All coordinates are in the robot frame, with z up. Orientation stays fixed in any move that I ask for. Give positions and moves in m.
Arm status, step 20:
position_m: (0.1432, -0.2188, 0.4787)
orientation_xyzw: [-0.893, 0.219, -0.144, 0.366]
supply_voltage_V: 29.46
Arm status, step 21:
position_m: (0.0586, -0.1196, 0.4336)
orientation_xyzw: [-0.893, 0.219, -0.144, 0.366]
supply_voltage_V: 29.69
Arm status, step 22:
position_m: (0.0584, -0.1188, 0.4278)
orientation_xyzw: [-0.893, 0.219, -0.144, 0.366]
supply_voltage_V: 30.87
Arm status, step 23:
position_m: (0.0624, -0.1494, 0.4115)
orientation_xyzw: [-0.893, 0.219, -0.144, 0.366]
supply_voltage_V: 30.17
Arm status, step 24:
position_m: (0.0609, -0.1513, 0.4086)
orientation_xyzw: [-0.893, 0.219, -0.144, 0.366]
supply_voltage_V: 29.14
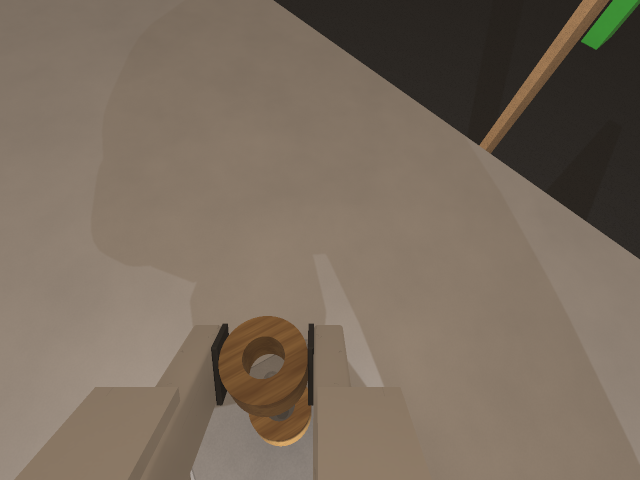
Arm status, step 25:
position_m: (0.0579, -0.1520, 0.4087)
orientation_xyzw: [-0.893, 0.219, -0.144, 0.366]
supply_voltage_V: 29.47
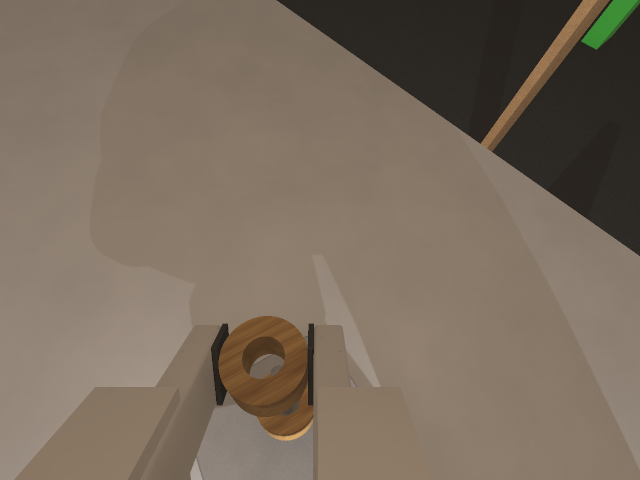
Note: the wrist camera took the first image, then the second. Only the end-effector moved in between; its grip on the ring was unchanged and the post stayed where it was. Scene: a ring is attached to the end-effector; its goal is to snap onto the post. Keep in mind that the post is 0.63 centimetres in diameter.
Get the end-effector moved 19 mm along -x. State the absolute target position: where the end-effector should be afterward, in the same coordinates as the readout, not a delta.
(0.0389, -0.1520, 0.4087)
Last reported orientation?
[-0.893, 0.219, -0.144, 0.366]
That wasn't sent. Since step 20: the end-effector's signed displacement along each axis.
(-0.0853, 0.0668, -0.0700)
